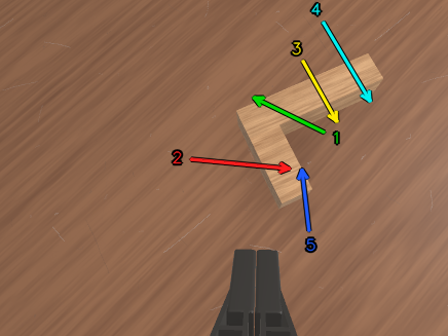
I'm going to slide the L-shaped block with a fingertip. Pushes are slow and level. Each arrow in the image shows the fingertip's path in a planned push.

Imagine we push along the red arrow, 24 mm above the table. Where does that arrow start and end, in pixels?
From [191, 159] to [288, 168]

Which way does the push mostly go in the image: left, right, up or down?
right

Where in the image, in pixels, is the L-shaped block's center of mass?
[298, 123]

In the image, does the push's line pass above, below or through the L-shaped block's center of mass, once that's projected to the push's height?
Below it

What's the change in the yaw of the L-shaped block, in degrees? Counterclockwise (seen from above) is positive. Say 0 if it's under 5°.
21
